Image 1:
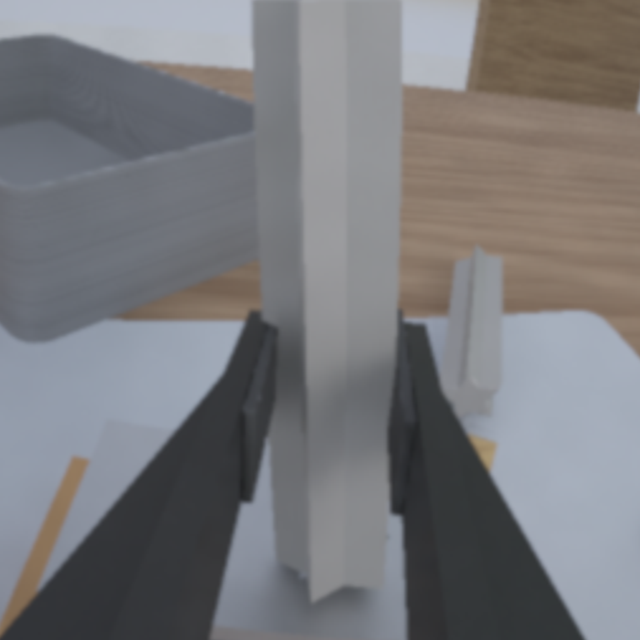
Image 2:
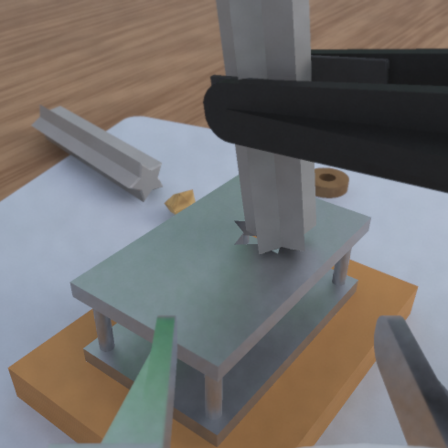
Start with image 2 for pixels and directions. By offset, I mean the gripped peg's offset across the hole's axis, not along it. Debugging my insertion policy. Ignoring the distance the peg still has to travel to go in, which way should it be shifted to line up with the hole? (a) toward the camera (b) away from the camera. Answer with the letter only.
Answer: b
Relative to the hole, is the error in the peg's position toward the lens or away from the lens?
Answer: Toward the lens
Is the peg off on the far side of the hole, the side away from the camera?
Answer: No
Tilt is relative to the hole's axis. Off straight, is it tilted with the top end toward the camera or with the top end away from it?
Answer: Top toward
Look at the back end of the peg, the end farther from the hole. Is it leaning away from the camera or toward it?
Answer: Toward it
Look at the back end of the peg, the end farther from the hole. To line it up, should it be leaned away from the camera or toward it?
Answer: Away
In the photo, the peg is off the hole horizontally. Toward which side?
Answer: The right side
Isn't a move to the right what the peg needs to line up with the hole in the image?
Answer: No
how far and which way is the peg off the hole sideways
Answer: 5.8 mm right
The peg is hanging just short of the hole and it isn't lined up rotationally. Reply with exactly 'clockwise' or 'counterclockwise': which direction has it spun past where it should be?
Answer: counterclockwise
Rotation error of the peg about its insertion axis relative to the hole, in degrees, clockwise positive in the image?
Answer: -15
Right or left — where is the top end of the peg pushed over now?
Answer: It is pushed over to the left.
